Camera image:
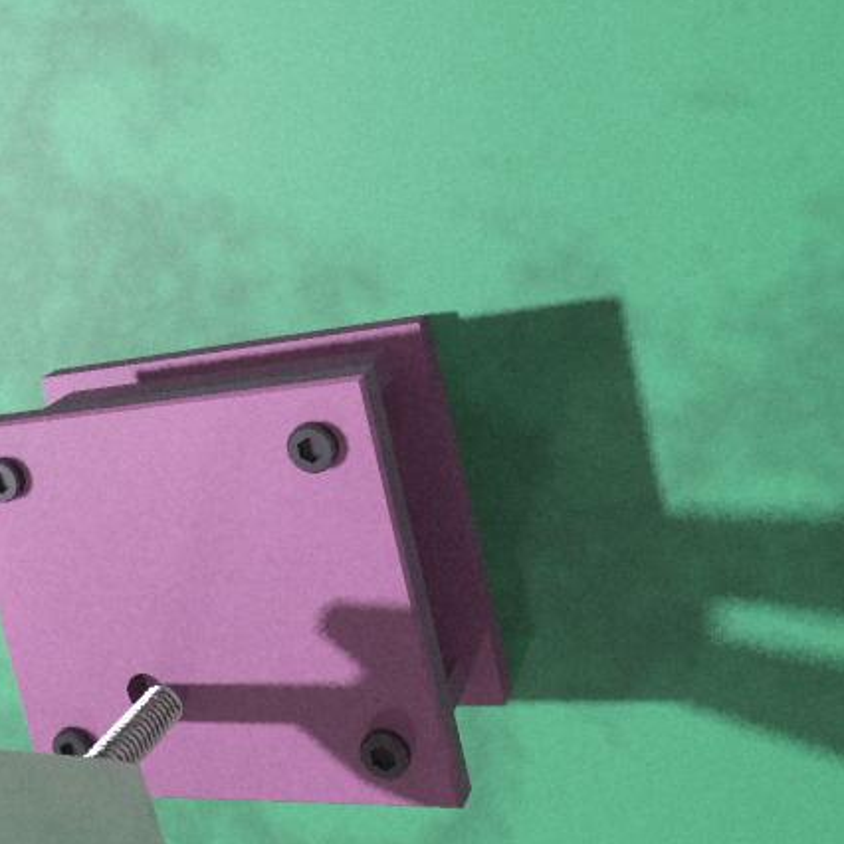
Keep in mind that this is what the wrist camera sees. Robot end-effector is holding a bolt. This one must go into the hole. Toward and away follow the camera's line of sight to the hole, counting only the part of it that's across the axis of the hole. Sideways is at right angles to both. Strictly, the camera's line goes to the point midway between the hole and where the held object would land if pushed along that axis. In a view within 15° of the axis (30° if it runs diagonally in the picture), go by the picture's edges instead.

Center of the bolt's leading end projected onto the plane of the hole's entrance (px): x=166, y=702
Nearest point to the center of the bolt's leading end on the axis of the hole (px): x=145, y=695

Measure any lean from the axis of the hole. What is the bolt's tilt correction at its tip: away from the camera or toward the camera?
The tip needs 3° toward the camera.

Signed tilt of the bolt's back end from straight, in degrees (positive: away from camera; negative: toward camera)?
-3°
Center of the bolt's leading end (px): x=165, y=703
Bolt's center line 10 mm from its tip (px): x=119, y=752

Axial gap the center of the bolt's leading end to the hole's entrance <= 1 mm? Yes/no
Yes

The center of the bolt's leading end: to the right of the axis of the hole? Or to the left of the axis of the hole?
Right

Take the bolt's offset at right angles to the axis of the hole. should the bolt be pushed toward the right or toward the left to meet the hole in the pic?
toward the left
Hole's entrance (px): x=146, y=694
